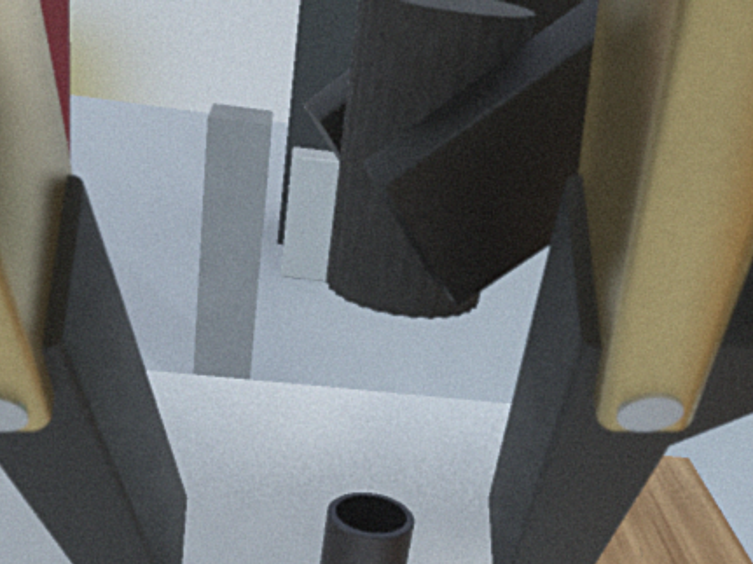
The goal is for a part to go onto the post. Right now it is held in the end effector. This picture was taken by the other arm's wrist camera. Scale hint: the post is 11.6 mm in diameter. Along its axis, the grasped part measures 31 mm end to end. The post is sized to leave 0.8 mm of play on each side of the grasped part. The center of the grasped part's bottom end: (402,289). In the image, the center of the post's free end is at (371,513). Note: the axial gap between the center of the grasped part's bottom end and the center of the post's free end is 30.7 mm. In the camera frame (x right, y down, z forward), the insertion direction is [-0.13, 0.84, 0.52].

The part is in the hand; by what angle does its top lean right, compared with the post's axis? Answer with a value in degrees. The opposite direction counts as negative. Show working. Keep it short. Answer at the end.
Bottom at (402,289)
20 mm back along its center line: (430,109)
If it were straight, that would be at (430,109)
The difference has a component of 0.2 px left
At about 9.41 px/mm, that's 0.2 / 9.41 = 0.0 mm
Its top leans asin(0.0 / 20) = 0° that way
=> 0
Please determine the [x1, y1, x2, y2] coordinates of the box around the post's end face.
[327, 491, 414, 537]
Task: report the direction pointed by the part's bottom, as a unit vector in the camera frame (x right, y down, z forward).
[-0.13, 0.85, 0.52]
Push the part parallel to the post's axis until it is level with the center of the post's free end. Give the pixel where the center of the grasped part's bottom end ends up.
(366,514)
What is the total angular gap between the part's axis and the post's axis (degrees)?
0°
